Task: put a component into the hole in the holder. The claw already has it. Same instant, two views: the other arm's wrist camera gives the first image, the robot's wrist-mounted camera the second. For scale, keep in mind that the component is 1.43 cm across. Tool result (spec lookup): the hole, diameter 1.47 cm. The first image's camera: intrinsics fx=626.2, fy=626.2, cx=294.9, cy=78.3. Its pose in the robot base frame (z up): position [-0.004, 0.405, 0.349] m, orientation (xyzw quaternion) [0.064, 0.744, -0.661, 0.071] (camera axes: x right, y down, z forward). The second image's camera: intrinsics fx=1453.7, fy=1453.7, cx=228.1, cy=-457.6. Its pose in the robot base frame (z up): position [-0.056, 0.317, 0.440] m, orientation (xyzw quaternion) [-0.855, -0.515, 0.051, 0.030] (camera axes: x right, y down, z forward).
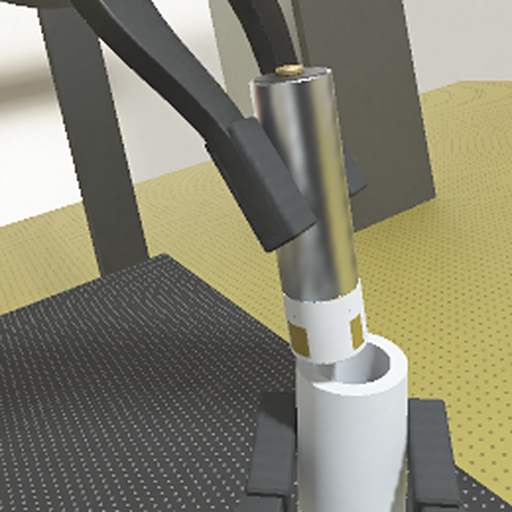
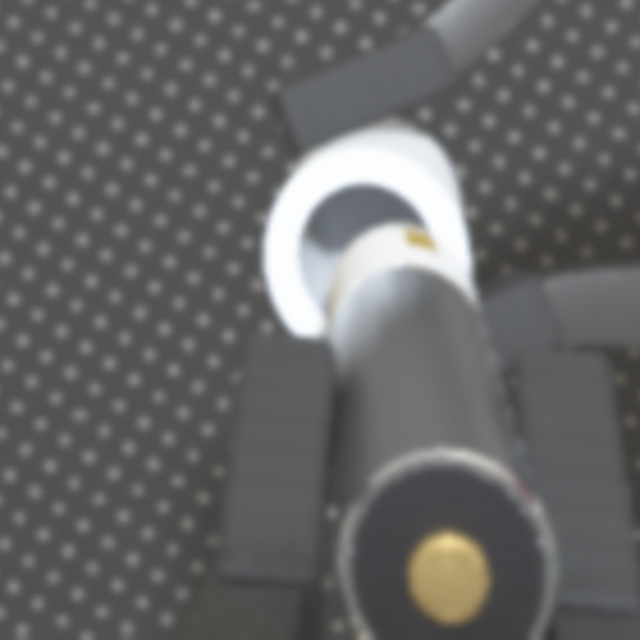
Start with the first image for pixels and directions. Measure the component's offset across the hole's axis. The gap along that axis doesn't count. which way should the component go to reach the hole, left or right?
right
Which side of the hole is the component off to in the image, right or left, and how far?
Left, 4.1 mm
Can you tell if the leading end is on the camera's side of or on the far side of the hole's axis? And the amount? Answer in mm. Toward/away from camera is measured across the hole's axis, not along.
2.1 mm to the camera's side
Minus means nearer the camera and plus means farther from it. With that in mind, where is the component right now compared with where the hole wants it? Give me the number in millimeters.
-2.1 mm
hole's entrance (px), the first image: (351, 360)
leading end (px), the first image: (329, 342)
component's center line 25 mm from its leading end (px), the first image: (310, 212)
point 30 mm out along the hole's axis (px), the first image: (351, 205)
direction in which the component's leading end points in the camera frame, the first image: [0.14, 0.98, 0.14]
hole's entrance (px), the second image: (366, 257)
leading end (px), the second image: (401, 300)
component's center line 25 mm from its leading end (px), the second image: (419, 408)
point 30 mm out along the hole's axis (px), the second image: (353, 330)
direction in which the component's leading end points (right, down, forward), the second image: [0.06, 0.16, 0.99]
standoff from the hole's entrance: 4.8 mm
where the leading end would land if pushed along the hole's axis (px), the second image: (401, 289)
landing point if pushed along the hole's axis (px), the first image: (329, 366)
